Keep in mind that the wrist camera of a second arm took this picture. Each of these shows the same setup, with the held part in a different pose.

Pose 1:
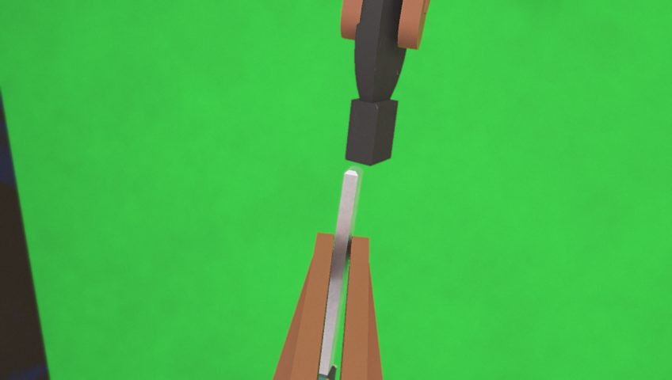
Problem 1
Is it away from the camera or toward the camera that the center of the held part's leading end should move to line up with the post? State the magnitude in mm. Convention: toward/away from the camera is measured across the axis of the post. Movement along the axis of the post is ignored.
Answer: 0 mm

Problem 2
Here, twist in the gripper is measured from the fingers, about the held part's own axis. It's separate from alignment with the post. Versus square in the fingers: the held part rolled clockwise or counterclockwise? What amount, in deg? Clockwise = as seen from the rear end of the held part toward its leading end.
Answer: 17.9° clockwise

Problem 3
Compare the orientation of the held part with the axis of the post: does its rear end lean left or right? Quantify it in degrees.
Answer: 1.9° left

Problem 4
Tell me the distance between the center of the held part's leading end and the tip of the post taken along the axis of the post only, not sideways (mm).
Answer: 3

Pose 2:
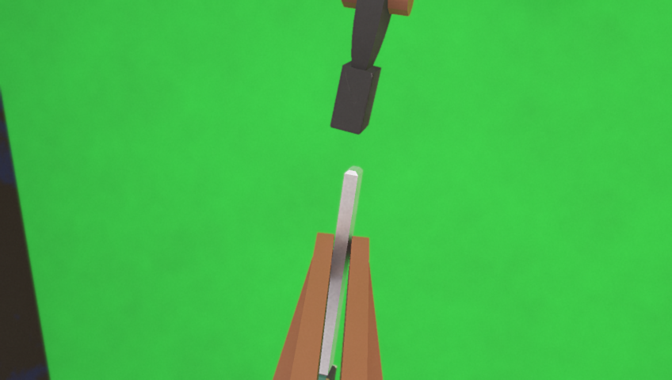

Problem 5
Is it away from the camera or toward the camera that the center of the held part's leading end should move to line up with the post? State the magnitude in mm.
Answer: 2 mm away

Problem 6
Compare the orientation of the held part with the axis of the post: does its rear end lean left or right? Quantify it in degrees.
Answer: 3.9° right

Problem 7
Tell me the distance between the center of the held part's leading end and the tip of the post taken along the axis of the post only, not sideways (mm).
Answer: 10

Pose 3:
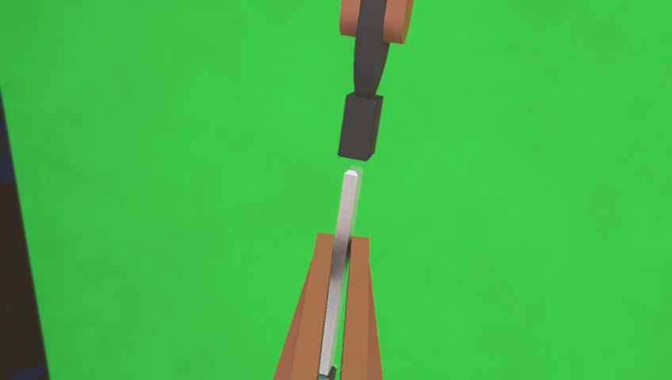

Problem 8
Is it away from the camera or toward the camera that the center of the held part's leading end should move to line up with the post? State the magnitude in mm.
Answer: 0 mm

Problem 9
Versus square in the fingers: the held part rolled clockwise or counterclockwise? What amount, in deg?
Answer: 0.0°

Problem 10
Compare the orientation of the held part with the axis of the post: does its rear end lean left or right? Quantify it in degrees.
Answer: 0.0°

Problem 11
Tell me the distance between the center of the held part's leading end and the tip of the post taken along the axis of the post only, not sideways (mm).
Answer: 3

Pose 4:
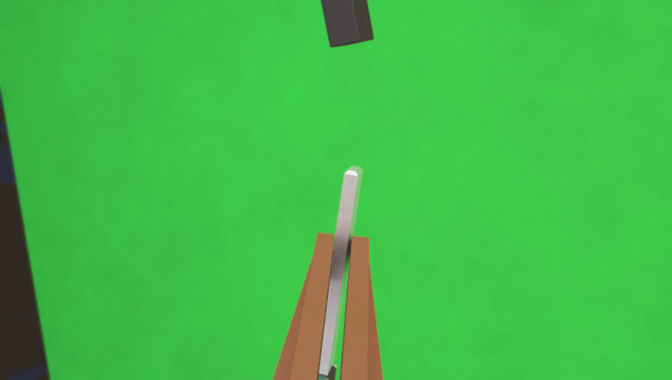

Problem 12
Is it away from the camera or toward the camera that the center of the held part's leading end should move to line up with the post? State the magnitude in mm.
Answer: 4 mm away

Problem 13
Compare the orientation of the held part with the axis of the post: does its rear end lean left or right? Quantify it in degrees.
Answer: 19.4° left

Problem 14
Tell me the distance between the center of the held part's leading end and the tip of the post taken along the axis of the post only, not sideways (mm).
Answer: 30

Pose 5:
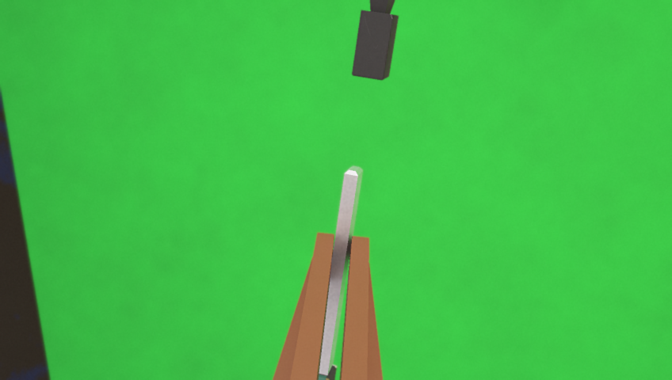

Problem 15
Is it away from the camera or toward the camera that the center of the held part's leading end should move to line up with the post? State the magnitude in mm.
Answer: 1 mm away

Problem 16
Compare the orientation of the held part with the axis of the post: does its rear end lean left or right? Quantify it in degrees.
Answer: 0.1° right

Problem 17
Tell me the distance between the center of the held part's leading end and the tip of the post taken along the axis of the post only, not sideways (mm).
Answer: 23
